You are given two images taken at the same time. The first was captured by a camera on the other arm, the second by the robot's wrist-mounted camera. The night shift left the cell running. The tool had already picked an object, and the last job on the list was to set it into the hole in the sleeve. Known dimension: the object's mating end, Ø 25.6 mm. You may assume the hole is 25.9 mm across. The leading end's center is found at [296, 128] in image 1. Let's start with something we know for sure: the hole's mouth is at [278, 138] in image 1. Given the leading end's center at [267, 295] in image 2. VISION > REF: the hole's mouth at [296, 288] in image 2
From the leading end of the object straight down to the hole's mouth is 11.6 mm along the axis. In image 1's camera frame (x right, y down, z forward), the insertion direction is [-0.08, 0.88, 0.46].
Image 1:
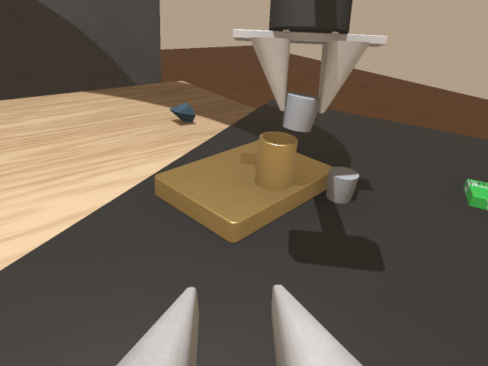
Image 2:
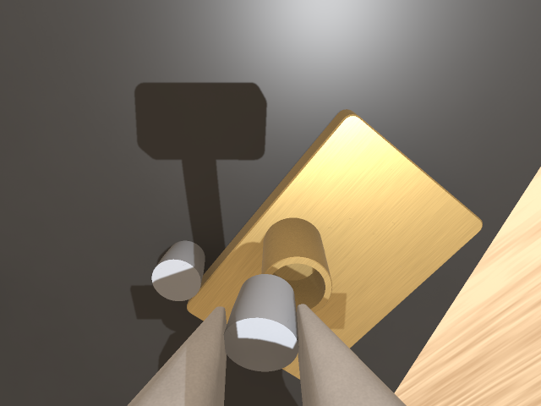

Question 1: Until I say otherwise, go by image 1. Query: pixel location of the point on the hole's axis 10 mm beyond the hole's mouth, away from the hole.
[280, 126]

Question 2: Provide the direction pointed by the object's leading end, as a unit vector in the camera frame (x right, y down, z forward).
[-0.17, 0.92, 0.36]

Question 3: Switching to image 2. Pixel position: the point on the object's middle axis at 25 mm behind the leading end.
[260, 344]

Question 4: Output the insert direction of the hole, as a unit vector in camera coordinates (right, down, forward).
[0.01, -0.38, 0.93]

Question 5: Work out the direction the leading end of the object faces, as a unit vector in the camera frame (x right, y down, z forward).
[0.09, -0.47, 0.88]

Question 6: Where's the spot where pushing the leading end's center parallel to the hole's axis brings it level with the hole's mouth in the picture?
[267, 279]

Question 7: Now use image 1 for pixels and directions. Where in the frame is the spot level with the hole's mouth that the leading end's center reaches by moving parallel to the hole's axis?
[294, 141]

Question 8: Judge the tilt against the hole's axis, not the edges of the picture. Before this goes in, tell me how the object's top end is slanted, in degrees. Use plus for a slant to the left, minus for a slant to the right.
-4°

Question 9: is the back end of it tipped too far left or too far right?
right

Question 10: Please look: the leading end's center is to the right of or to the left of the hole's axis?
Right

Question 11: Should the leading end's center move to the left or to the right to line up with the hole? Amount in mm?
Left, 13 mm

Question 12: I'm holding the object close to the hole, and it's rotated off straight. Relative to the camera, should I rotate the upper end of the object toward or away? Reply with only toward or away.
toward

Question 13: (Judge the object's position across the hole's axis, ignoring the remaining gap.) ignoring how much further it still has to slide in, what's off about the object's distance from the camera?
it's too close

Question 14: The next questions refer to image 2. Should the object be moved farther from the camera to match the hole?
Yes

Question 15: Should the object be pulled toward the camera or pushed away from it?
pushed
